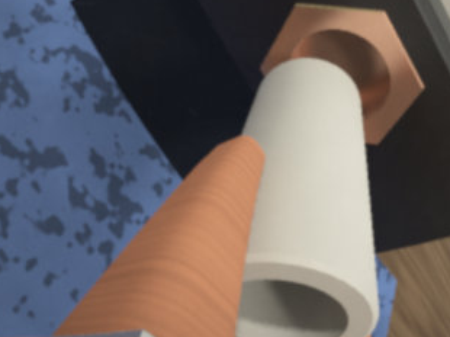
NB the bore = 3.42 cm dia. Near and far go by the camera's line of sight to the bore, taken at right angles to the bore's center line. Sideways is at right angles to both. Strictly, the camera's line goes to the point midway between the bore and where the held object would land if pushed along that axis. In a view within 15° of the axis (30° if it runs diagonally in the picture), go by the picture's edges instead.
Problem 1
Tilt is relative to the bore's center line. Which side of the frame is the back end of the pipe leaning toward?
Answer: Right
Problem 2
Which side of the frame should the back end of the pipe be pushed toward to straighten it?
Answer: Left
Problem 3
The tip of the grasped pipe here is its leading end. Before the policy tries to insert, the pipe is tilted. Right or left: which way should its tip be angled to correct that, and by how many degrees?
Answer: Right, 11.3 degrees
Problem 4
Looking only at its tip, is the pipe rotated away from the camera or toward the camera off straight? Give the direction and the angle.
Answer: Away from the camera, 9.0°
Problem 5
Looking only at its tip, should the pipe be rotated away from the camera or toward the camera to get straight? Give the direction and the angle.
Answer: Toward the camera, 9.0°
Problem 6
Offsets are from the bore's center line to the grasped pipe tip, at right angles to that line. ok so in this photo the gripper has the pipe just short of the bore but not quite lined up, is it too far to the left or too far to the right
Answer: too far to the left
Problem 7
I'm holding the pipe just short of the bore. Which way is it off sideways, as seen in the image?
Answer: Left.
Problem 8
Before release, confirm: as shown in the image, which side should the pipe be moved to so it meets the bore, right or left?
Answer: Right
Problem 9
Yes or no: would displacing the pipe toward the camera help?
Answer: Yes
